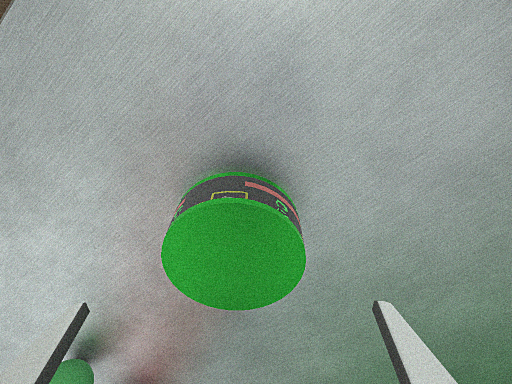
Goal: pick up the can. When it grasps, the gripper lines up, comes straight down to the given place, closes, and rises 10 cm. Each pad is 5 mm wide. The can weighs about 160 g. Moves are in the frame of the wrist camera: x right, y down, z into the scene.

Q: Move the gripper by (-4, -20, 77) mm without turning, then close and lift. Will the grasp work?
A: Yes
